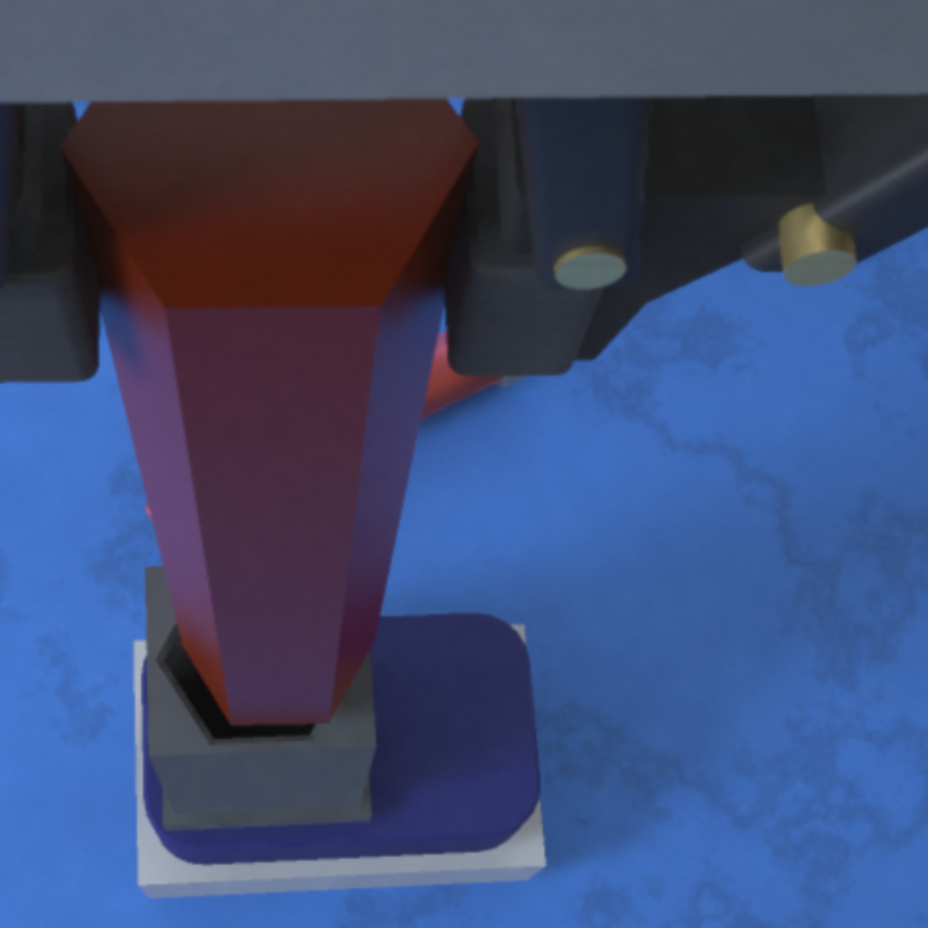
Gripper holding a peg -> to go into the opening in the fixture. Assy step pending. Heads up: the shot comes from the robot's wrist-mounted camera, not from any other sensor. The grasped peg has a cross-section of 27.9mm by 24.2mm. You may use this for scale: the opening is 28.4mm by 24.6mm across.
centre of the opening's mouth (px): (258, 655)

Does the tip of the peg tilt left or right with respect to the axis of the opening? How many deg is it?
0°
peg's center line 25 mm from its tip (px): (277, 589)
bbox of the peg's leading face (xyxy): [188, 563, 369, 724]

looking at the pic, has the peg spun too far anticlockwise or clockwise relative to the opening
clockwise
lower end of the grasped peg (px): (278, 642)
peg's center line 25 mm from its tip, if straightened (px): (277, 589)
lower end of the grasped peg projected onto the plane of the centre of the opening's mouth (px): (279, 653)
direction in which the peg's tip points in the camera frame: [-0.02, 0.26, 0.97]
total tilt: 0°
